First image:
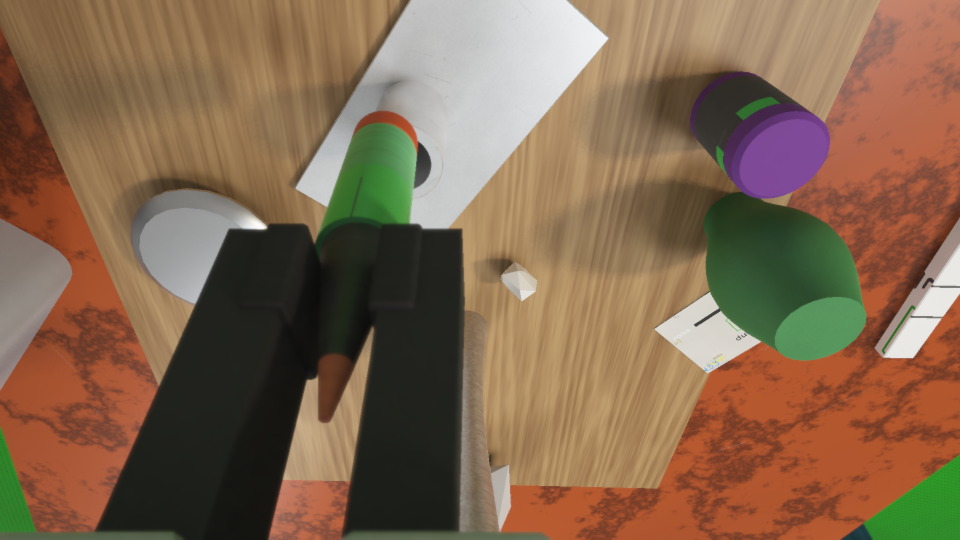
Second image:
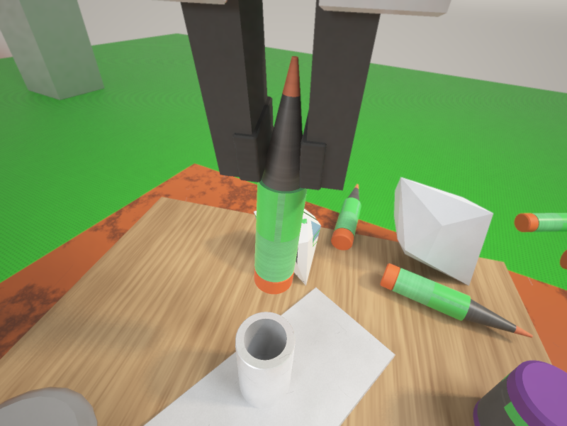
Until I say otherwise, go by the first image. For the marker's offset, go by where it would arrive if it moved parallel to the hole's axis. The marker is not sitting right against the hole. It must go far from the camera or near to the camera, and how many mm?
Far from the camera, by 17 mm.

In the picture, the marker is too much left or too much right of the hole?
Too much left

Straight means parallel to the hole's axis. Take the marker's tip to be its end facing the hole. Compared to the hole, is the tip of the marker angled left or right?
Left.
